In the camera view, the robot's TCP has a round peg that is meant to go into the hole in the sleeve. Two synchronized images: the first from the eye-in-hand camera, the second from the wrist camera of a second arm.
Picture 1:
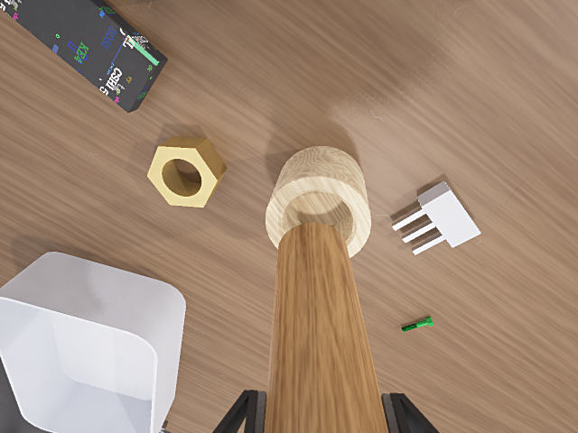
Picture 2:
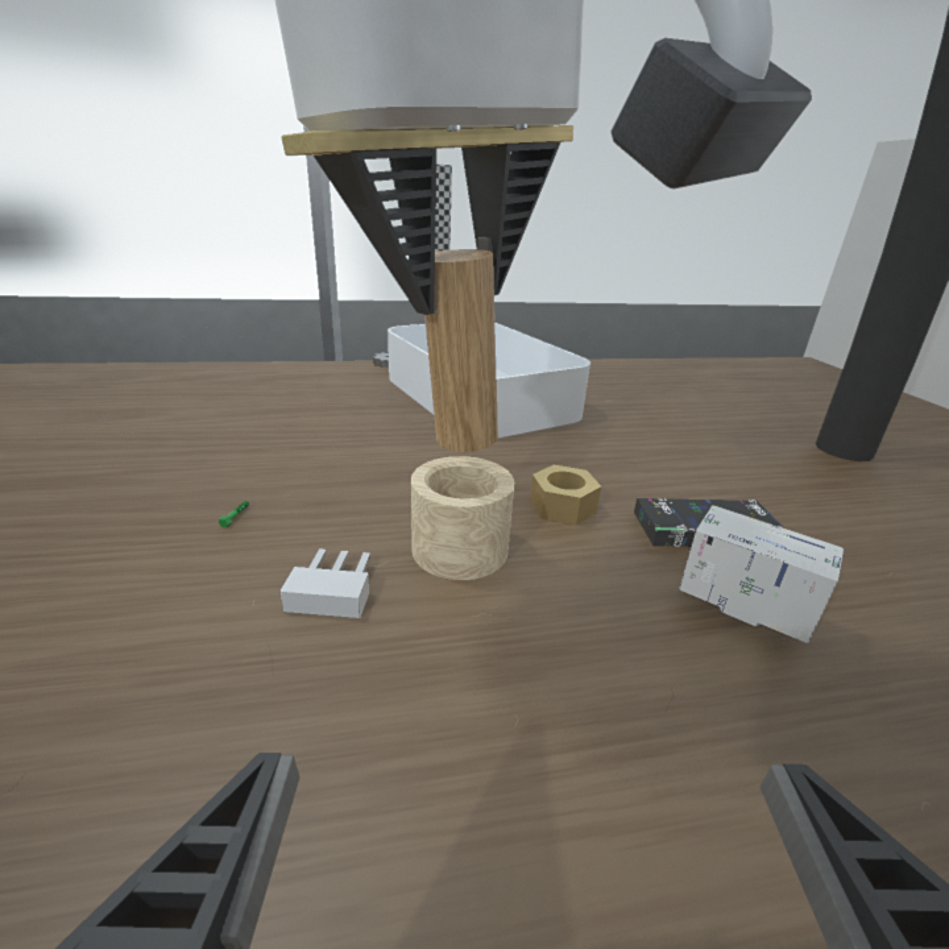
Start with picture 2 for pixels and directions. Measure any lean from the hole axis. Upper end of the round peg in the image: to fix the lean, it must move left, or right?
right

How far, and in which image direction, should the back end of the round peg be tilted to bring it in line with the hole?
5° to the right

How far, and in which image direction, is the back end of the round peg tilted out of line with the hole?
5° to the left

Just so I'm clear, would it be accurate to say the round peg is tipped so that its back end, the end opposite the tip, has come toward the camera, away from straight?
Yes

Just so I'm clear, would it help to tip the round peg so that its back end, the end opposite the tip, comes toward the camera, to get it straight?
No

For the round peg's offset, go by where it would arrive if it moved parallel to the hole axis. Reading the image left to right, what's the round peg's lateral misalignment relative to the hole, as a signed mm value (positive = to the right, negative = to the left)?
+1.4 mm
